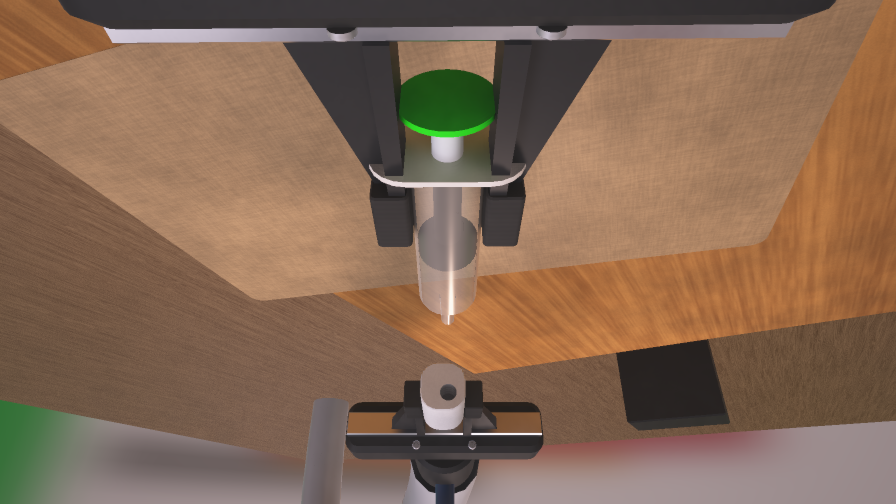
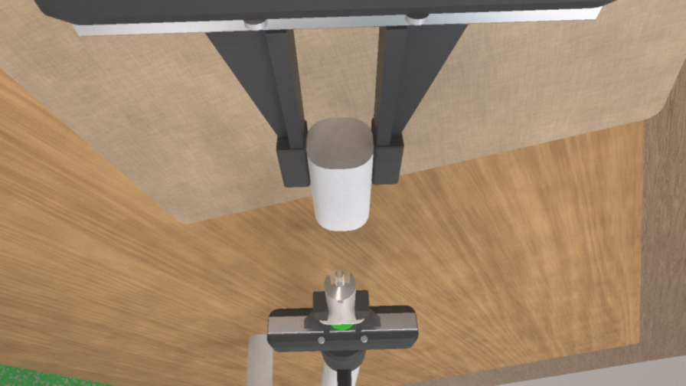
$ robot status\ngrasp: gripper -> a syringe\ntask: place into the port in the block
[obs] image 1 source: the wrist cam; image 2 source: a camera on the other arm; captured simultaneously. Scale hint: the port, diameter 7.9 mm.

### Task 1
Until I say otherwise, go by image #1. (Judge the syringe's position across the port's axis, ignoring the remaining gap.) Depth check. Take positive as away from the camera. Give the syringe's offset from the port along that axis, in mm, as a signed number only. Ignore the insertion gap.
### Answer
+5
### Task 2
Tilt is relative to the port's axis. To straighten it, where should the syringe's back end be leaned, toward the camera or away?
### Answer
It should be leaned toward the camera.
